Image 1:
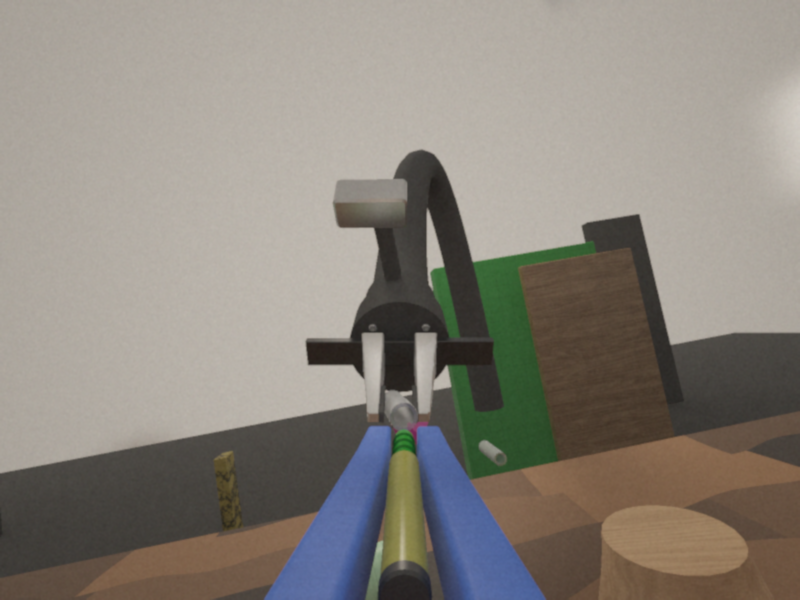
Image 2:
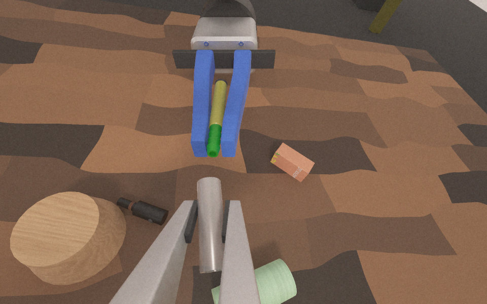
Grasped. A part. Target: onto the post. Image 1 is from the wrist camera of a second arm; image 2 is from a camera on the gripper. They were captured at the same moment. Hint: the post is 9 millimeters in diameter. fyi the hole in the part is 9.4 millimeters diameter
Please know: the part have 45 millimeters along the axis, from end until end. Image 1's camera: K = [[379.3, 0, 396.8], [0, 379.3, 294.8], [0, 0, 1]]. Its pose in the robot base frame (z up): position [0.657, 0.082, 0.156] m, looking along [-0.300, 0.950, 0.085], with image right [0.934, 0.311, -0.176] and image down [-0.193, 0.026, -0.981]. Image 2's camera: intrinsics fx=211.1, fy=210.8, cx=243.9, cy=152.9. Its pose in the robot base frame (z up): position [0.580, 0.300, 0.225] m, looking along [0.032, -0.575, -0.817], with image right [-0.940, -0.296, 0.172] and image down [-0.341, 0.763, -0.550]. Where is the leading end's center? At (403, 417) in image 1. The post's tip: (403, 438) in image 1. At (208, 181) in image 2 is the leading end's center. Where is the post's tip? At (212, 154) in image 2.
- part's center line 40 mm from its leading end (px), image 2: (213, 259)
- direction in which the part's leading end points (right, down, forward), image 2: [-0.15, -0.84, 0.52]
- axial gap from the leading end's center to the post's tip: 21.5 mm
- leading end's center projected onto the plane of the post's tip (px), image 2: (212, 152)
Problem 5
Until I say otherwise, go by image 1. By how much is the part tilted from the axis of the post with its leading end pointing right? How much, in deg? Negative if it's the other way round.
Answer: +8
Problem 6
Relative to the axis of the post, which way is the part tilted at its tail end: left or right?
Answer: left
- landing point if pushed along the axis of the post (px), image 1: (404, 435)
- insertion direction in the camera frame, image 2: [0.00, -0.77, 0.63]
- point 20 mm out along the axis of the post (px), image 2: (209, 180)
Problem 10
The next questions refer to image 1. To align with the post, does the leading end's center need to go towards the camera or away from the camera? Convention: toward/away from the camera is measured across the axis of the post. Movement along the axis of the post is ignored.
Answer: away
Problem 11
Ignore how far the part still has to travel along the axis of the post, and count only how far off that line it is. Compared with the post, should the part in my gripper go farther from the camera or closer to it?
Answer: It should go farther from the camera.
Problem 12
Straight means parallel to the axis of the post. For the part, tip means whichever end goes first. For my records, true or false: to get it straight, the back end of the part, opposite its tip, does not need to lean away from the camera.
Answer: True
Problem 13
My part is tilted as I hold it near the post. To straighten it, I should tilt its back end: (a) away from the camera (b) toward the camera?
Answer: b
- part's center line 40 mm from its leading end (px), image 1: (393, 403)
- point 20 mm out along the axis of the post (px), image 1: (403, 421)
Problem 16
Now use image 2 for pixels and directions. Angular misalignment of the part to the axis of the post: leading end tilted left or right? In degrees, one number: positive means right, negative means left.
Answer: -10
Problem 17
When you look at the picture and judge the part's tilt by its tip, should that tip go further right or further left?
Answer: The tip should go further right.
